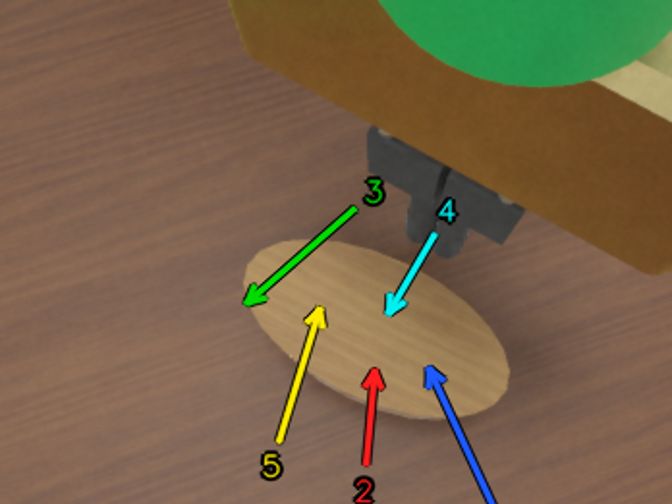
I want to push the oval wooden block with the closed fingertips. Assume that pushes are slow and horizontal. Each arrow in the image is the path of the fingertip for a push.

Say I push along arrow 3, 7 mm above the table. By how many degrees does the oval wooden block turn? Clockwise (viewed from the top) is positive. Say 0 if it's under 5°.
-25
